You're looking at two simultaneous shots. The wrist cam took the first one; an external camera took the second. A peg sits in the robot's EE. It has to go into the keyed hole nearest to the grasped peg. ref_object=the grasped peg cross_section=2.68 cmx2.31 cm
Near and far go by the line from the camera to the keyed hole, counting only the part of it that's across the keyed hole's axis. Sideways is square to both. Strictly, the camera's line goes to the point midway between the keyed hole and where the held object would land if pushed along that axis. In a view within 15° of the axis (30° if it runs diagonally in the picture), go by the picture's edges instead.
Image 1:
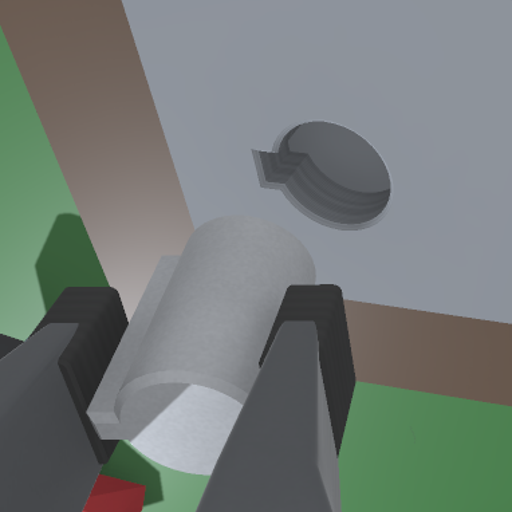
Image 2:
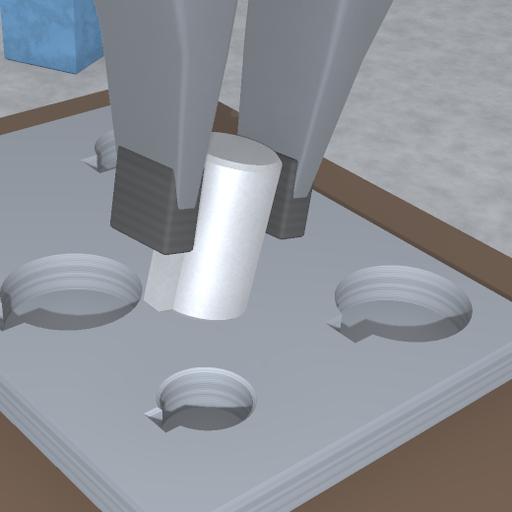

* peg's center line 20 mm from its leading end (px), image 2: (216, 226)
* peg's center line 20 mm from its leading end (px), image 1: (225, 339)
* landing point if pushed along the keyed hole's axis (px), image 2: (196, 399)
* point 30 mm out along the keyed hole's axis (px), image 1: (269, 266)
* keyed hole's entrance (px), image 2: (206, 397)
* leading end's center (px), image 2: (199, 301)
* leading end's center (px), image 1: (252, 263)
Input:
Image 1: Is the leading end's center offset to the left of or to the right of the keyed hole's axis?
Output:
left
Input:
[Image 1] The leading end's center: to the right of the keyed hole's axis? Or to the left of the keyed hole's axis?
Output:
left
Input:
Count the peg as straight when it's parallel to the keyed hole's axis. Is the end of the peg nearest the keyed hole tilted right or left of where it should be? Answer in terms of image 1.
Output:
left
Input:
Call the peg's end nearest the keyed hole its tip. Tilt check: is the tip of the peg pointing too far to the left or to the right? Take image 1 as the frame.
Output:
left
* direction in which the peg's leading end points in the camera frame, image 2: [-0.23, 0.87, 0.44]
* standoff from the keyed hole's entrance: 30.9 mm
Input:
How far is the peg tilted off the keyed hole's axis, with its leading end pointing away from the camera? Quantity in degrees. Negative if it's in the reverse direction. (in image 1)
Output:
8
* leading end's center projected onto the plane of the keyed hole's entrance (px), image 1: (319, 172)
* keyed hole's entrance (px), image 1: (332, 177)
